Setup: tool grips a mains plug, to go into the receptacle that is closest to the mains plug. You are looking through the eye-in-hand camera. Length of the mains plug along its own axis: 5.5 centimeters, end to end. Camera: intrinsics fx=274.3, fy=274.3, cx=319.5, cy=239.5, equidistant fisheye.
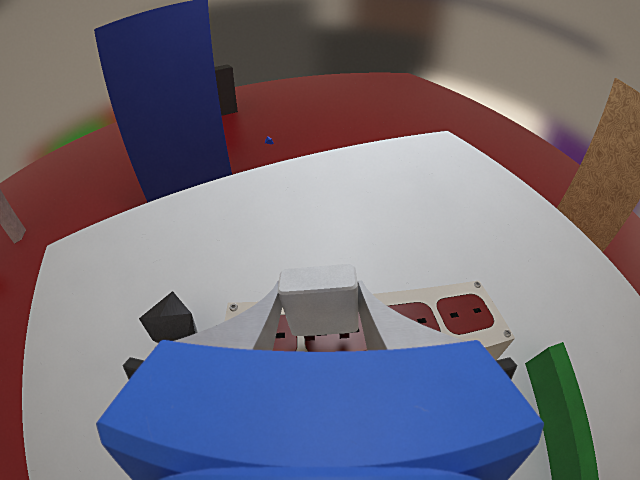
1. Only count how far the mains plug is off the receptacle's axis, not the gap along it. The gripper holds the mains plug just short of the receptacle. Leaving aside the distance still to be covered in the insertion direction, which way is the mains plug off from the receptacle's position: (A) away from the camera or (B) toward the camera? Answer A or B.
B

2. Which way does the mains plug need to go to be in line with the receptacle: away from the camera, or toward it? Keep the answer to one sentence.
It needs to go away from the camera.

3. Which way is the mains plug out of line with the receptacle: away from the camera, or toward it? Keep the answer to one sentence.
It is out of line toward the camera.

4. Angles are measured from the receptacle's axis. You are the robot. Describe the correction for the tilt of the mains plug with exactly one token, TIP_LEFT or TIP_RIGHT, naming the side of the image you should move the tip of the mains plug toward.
TIP_LEFT

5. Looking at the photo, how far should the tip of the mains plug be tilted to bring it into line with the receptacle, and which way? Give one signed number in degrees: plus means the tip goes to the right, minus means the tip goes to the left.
-6°

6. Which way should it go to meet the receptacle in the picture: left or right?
Right

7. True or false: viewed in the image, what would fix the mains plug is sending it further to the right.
True

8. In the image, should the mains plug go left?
No

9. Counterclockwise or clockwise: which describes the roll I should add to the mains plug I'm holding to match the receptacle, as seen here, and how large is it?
Counterclockwise, 5°.
